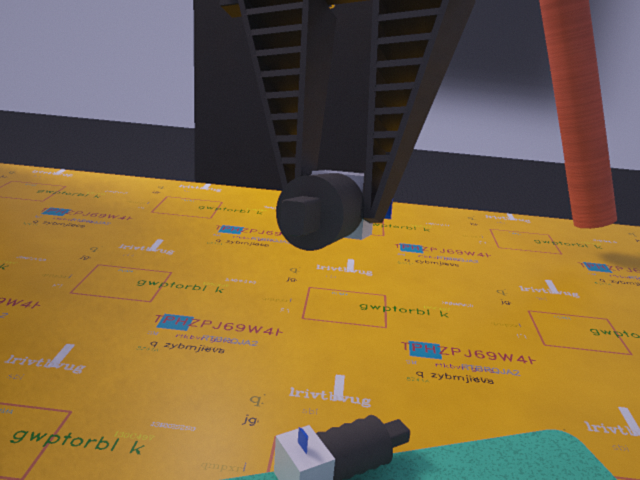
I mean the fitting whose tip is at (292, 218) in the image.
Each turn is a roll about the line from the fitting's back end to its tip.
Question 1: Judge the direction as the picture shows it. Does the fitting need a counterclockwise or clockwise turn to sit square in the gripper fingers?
Counterclockwise
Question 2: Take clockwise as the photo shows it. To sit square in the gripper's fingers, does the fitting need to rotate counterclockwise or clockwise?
Counterclockwise
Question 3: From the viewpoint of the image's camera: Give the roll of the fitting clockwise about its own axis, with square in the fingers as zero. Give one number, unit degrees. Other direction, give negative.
6
